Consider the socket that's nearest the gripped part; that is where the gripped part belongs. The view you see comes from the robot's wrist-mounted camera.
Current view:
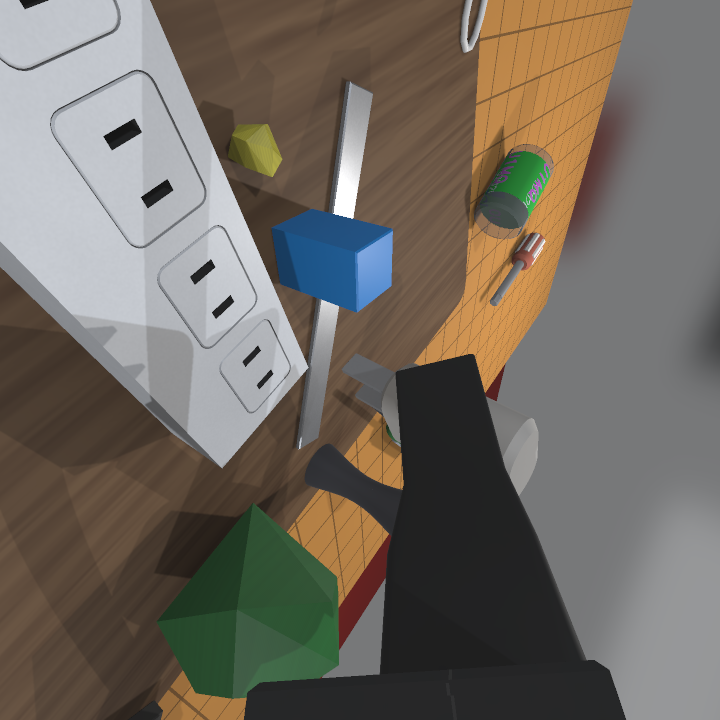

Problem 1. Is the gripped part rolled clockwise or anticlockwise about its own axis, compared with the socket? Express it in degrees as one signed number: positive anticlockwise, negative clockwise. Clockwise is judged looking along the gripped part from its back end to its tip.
3
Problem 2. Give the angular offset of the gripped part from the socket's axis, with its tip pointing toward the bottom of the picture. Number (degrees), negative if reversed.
-4
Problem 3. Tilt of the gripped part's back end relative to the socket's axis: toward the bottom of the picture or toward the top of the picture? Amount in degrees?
down, 4°
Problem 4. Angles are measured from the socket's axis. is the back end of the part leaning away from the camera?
no
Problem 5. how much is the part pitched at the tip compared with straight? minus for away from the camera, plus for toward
-8°
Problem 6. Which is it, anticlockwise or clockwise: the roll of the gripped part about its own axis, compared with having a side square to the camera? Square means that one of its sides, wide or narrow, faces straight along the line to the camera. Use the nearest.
clockwise
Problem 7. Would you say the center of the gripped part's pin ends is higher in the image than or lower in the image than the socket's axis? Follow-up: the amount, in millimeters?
higher, 10.8 mm
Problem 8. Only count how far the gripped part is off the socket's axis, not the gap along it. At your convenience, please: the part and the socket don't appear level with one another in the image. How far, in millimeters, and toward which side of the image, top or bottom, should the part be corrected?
Toward the bottom, 10.8 mm
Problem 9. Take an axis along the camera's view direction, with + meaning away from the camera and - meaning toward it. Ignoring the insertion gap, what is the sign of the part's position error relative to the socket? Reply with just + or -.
-
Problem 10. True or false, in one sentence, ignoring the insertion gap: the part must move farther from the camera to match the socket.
True, it must move farther from the camera.
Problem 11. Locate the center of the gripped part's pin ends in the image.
[355, 375]
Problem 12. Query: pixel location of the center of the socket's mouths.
[258, 368]
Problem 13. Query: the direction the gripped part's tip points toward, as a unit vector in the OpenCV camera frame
[-0.72, -0.37, 0.58]
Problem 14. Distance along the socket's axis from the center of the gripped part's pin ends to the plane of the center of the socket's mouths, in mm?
35.6 mm
